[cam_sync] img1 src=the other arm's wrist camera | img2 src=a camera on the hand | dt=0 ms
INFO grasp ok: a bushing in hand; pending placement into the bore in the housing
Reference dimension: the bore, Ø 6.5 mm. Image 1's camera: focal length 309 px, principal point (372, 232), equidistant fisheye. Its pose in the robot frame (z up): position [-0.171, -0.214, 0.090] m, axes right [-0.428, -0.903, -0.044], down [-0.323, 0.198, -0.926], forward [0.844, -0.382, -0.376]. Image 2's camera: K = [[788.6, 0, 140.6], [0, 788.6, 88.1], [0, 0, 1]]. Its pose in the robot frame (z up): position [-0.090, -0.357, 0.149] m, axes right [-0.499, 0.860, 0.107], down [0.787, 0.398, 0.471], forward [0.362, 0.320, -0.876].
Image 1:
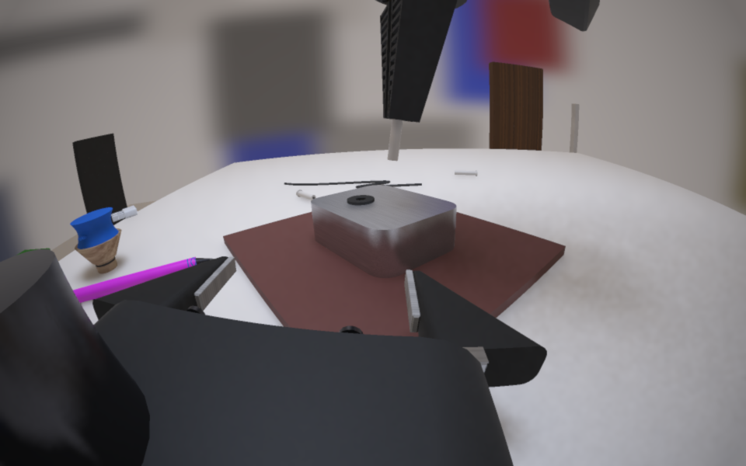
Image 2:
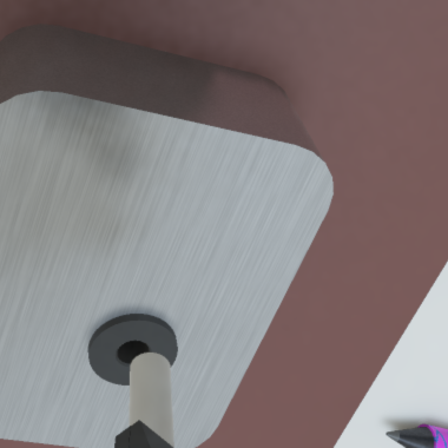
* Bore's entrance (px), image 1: (360, 198)
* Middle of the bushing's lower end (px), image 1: (392, 160)
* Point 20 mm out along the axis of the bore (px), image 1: (358, 168)
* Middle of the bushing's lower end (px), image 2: (150, 368)
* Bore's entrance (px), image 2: (133, 353)
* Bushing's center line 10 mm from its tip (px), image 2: (151, 418)
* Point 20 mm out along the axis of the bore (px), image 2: (144, 440)
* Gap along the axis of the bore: 26.7 mm
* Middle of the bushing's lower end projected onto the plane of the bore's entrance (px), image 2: (133, 255)
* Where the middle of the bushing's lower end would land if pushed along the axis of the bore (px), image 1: (393, 203)

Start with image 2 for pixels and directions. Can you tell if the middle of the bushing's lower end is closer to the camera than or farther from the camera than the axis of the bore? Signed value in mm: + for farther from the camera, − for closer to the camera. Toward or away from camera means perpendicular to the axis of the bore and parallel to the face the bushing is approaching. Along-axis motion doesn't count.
-25.0

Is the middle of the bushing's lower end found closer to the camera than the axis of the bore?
Yes

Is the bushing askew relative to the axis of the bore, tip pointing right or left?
Right

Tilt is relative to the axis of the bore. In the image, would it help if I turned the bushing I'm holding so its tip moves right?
No

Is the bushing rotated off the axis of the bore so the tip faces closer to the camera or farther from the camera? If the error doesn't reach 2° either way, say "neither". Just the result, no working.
Farther
